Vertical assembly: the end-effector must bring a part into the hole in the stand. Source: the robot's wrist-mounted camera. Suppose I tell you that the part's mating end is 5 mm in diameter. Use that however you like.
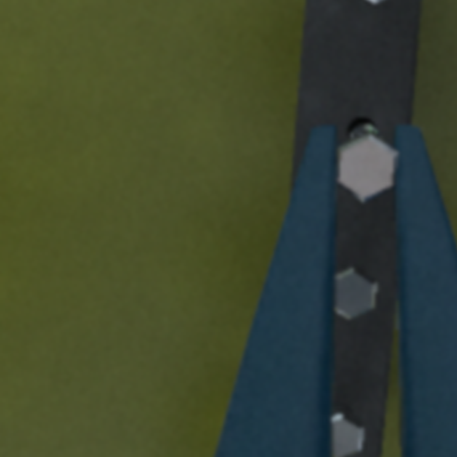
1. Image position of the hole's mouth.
[361, 131]

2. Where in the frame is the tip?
[365, 140]

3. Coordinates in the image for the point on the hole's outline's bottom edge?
[361, 146]

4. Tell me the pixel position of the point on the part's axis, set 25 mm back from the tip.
[366, 167]

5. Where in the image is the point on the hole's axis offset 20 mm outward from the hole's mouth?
[367, 143]

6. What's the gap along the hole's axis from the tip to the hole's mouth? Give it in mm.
Hard to tell when looking along the axis: probably 7 to 24 mm. A look from the side would help.

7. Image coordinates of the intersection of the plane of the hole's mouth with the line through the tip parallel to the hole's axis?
[361, 130]

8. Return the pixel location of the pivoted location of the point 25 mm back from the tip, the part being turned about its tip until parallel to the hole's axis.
[374, 160]

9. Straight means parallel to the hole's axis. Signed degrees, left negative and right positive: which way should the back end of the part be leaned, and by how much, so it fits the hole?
+2°

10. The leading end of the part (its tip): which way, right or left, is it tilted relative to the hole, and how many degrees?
Right, 2°

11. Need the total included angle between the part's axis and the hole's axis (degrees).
3°
